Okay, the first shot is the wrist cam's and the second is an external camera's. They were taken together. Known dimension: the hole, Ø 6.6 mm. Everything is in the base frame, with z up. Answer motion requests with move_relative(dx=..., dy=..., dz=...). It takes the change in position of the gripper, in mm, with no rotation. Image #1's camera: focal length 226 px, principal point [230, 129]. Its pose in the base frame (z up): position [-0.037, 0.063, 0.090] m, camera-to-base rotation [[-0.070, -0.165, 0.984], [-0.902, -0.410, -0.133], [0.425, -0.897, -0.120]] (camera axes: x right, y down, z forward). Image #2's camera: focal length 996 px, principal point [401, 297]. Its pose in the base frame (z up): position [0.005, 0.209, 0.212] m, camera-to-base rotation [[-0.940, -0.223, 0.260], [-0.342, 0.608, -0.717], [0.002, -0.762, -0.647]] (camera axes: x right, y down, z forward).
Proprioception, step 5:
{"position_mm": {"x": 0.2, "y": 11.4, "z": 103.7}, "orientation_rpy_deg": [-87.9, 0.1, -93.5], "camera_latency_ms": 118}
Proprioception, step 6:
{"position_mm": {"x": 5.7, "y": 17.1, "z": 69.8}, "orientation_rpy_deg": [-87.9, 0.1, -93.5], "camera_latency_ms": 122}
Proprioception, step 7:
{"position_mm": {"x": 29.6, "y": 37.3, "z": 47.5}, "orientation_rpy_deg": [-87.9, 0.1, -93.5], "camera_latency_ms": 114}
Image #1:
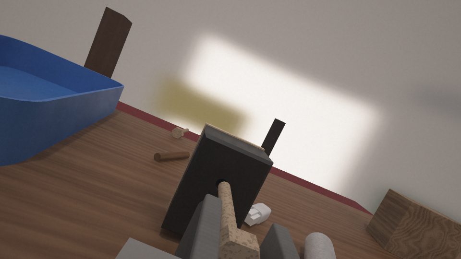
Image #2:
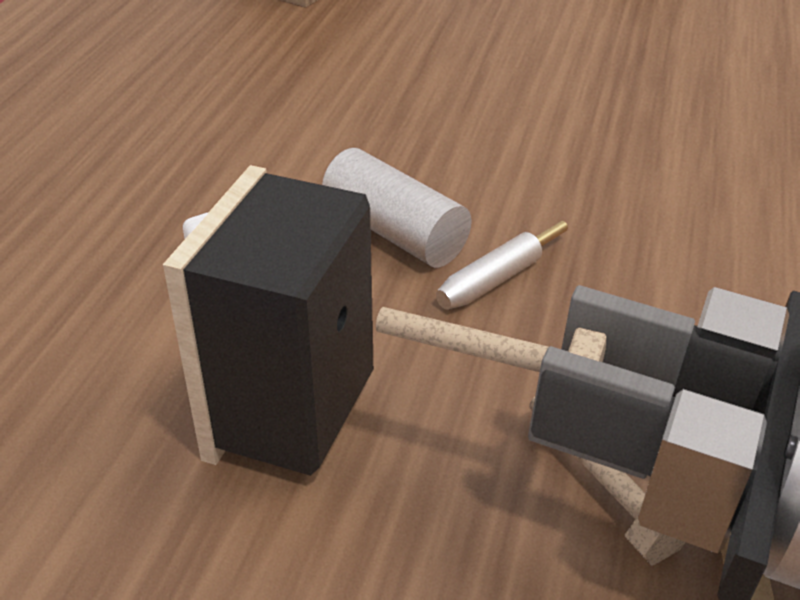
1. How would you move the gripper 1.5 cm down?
move_relative(dx=0.0, dy=0.0, dz=-15.0)
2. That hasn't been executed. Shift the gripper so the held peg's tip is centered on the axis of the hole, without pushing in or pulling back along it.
move_relative(dx=0.0, dy=-0.2, dz=-3.2)
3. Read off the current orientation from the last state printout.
[-87.9, 0.1, -93.5]
